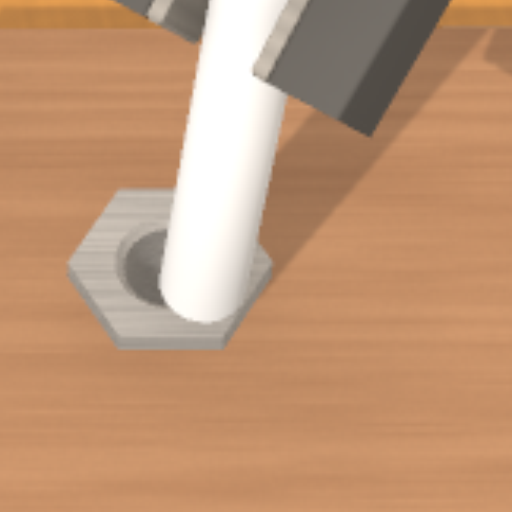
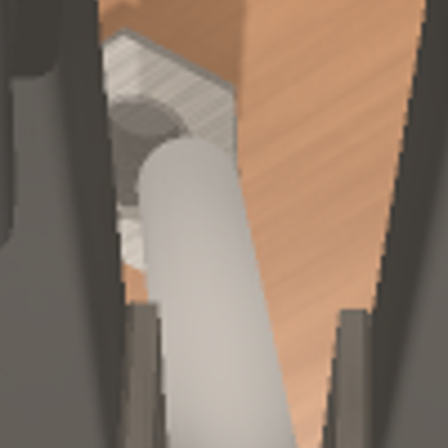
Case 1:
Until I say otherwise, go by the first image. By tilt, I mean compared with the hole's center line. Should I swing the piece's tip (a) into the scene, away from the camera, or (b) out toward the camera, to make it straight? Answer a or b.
b
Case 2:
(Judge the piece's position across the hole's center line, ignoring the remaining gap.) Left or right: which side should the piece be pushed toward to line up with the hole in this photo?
left
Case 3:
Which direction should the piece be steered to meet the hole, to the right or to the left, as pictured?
It should be steered to the left.
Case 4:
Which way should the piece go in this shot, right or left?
It should go left.
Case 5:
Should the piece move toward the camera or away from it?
away
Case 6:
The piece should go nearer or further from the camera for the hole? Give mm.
Further, 4.0 mm.
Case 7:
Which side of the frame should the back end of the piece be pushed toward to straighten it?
Left
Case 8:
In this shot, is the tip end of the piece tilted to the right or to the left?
It's tilted to the left.
